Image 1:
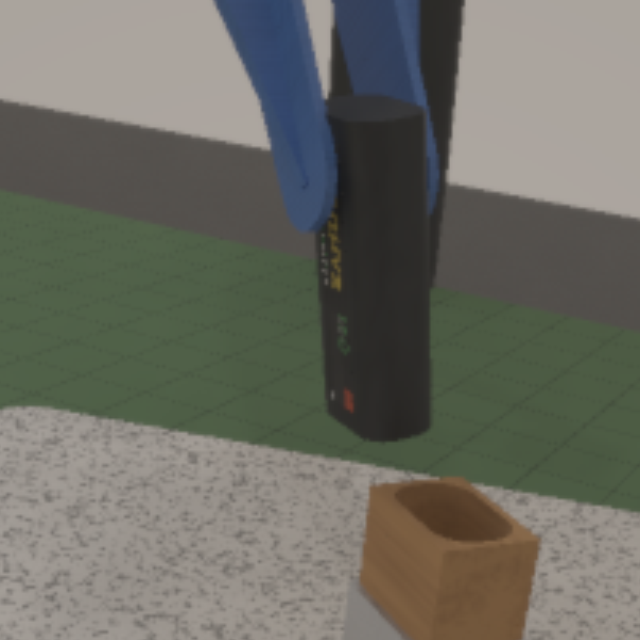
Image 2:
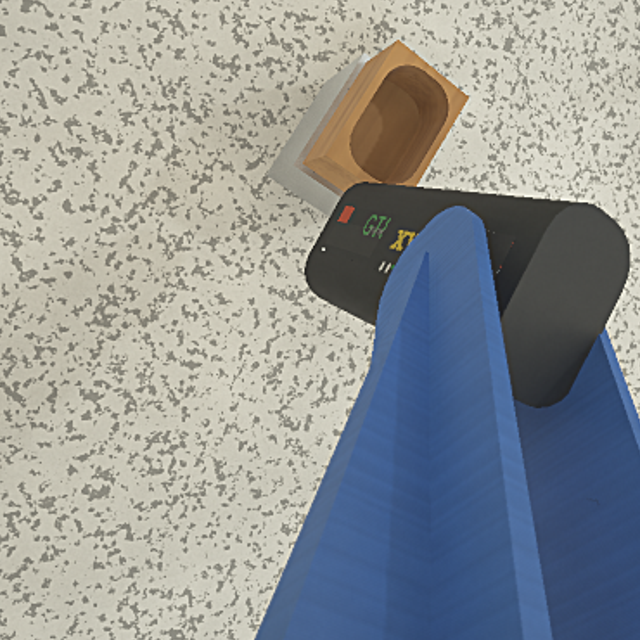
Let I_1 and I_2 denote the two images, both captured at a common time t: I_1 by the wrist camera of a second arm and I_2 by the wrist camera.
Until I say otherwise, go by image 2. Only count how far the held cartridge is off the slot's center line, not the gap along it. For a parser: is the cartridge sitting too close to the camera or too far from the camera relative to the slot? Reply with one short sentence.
It is too close to the camera.
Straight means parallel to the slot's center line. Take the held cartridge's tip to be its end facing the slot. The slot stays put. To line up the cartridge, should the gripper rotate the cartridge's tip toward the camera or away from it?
Rotate the tip 7° away from the camera.
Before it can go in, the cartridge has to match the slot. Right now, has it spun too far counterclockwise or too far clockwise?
counterclockwise
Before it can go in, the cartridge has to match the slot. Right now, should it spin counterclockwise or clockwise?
clockwise
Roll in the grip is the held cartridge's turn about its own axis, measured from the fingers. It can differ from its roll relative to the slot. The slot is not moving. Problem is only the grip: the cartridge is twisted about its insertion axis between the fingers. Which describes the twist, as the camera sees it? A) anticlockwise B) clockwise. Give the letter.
A
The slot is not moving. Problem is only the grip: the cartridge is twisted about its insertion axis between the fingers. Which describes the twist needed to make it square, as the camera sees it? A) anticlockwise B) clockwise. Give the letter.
B
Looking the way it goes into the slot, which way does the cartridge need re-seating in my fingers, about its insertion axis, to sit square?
Clockwise
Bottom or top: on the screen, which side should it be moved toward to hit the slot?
top
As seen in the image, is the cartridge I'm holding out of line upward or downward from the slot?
downward
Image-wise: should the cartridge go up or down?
Up
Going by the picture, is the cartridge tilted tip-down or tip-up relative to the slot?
tip-up
